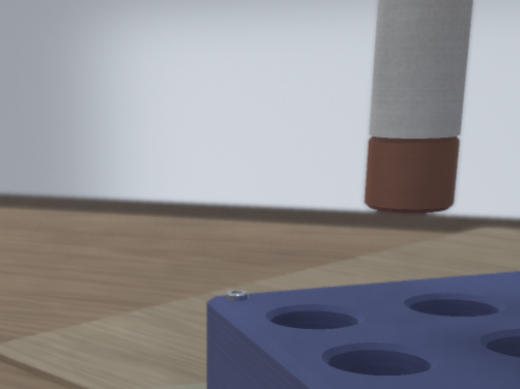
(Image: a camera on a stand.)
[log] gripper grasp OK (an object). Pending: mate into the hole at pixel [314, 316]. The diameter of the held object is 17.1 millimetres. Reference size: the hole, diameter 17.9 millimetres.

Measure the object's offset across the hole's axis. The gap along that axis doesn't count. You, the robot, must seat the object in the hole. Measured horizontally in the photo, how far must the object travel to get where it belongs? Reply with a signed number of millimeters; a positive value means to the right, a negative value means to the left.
-17.4 mm
